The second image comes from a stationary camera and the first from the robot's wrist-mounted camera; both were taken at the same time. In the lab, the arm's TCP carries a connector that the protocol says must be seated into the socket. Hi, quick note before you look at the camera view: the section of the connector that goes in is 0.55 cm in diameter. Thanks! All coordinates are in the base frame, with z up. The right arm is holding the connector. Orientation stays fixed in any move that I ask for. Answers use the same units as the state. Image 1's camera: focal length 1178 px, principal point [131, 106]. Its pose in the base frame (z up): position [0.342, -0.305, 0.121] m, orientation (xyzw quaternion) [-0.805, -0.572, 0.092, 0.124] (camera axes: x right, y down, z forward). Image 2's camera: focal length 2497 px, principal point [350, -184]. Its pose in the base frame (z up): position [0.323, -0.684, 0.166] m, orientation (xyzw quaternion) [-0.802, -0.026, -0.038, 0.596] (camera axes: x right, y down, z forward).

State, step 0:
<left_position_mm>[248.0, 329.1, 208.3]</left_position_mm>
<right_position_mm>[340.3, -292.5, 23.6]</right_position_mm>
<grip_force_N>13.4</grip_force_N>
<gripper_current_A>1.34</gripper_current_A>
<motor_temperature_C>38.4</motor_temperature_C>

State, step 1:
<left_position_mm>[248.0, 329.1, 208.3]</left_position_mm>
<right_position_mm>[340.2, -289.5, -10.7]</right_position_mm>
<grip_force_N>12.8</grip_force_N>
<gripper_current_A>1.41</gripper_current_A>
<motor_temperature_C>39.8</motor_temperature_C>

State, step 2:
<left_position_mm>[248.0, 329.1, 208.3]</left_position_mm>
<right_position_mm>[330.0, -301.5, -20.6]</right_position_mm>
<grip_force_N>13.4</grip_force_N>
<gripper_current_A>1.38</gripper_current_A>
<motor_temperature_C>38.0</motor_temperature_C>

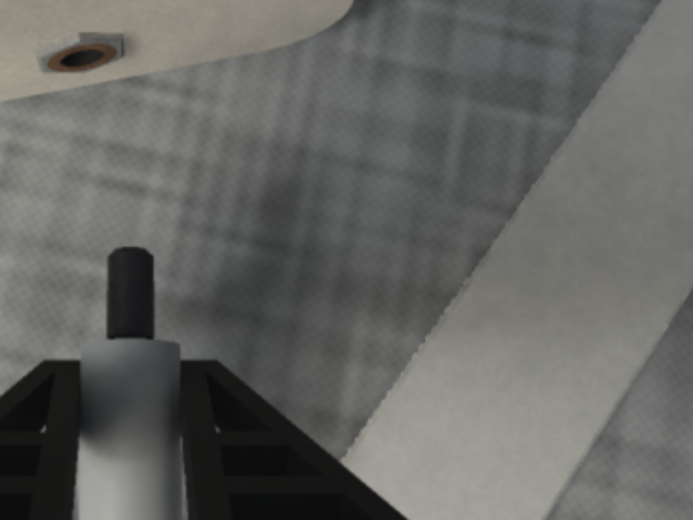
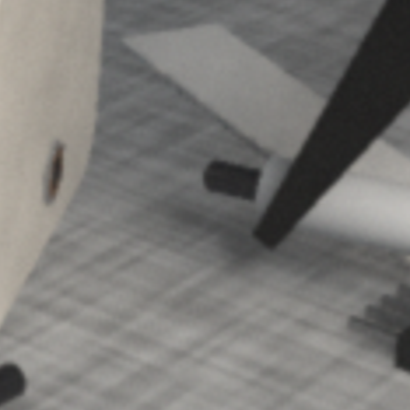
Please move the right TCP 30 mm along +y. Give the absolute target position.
[330.0, -271.5, -20.6]
